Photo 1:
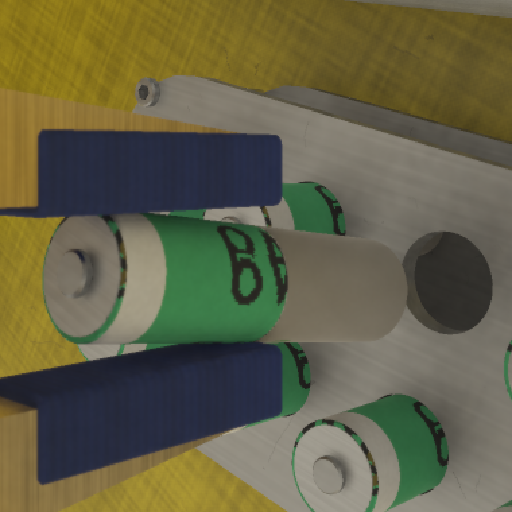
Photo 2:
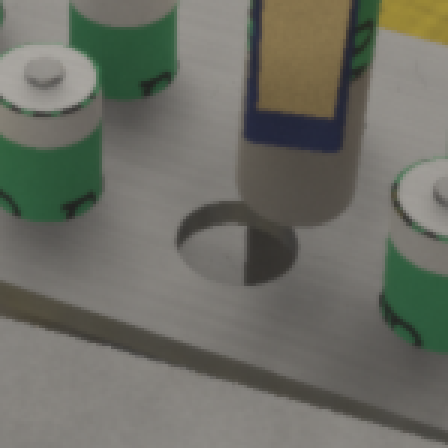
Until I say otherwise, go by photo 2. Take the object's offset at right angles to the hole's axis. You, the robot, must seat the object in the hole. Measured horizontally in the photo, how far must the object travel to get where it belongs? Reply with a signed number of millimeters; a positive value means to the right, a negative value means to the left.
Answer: -6.4 mm
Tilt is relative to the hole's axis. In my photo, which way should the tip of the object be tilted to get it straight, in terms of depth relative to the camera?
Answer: Toward the camera
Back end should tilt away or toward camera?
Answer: away
